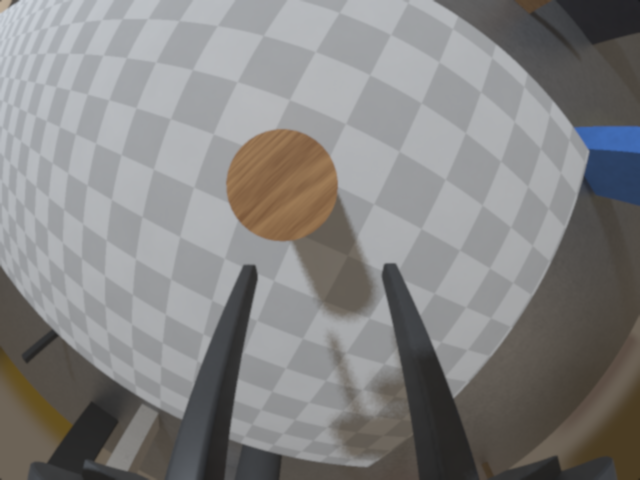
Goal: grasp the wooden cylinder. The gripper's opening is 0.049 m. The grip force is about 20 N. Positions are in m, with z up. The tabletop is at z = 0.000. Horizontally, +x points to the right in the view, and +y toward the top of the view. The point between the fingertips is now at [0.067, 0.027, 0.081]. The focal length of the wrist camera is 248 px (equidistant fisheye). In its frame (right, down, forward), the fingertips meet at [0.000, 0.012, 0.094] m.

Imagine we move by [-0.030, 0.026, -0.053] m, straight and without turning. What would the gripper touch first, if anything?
The wooden cylinder
